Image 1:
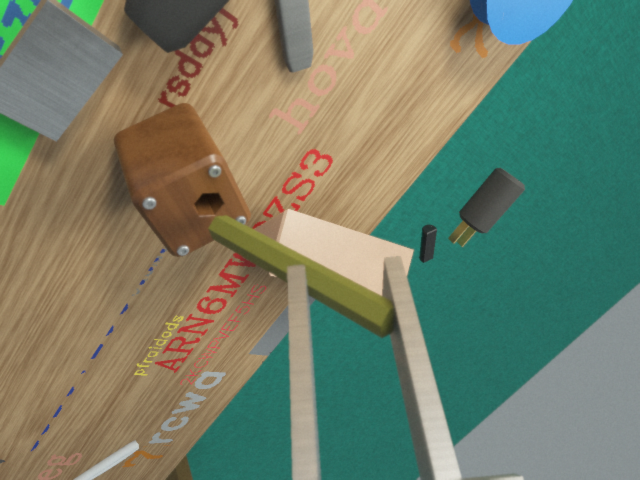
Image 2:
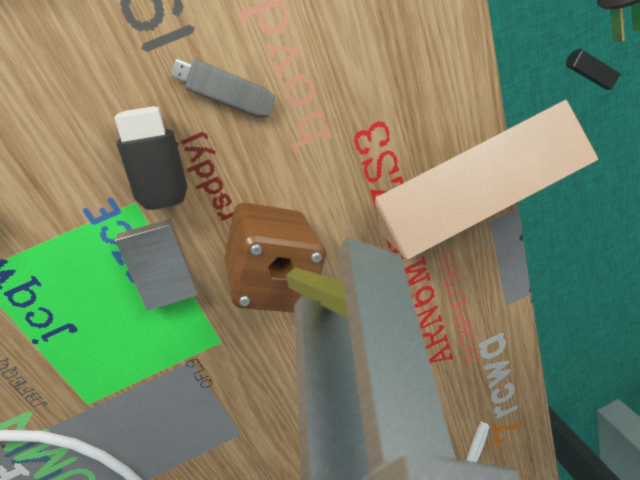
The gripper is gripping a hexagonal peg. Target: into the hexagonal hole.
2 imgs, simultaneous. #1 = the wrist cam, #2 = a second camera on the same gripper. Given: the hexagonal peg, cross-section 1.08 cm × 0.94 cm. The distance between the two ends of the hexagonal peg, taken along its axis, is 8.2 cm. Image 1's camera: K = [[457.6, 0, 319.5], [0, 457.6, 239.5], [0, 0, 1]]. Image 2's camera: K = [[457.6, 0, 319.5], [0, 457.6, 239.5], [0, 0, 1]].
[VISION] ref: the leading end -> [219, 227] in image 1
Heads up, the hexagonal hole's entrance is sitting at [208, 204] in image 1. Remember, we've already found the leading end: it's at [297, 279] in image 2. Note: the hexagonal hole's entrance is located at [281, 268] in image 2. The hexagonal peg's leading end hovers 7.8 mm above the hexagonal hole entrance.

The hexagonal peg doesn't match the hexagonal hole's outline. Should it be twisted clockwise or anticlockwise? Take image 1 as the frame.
anticlockwise
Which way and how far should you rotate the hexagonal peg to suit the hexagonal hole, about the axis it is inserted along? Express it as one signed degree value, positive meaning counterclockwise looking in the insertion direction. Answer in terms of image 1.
+8°
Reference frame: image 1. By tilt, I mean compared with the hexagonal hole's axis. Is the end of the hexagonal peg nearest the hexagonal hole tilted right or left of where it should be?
left
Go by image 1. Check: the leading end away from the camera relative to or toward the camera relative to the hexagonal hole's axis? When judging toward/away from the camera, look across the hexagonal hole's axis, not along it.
Away
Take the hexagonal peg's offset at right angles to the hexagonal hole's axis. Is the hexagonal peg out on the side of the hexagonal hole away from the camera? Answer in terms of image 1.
Yes
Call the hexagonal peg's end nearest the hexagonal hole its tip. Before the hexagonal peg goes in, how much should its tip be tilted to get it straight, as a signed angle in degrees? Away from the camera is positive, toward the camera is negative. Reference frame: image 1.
-5°
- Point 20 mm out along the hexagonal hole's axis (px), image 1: [224, 236]
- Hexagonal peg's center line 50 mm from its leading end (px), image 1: [311, 277]
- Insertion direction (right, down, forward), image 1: [-0.44, -0.62, 0.65]
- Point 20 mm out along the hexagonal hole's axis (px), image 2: [290, 290]
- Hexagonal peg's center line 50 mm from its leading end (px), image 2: [330, 292]
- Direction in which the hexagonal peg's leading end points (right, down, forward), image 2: [-0.27, -0.01, 0.96]
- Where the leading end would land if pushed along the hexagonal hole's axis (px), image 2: [293, 270]
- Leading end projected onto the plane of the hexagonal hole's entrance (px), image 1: [213, 215]
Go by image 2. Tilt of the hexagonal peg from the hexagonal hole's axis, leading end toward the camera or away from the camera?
Away
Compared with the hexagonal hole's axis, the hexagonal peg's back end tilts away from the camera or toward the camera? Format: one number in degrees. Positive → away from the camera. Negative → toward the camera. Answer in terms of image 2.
-22
